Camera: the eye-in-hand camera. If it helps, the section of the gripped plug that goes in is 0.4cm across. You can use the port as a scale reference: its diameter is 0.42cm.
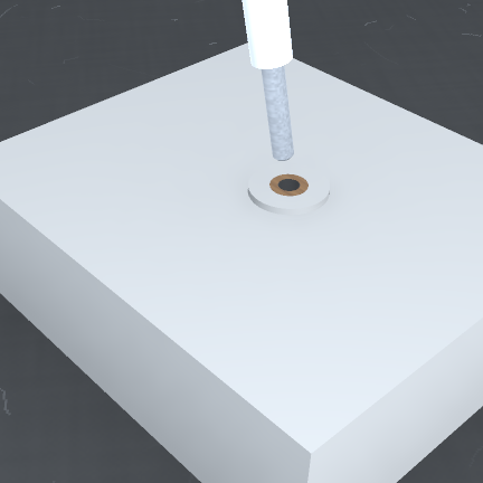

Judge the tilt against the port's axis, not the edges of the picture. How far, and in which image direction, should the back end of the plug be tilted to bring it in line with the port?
9° to the right
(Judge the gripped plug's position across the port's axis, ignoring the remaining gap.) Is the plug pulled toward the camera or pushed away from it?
pushed
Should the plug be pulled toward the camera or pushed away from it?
pulled
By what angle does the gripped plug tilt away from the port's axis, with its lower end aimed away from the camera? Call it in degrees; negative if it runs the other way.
-1
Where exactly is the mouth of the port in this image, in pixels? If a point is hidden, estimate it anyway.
(289, 185)
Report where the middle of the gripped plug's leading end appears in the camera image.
(283, 157)
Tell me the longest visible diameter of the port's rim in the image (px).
22
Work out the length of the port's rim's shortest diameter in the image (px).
12
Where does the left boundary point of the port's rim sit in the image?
(277, 184)
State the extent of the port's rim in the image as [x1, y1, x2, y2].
[278, 178, 300, 191]
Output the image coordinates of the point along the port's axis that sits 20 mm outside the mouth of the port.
(295, 80)
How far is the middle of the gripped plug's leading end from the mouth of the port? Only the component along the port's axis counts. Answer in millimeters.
4.7 mm
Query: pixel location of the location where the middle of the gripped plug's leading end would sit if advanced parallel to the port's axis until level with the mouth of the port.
(282, 179)
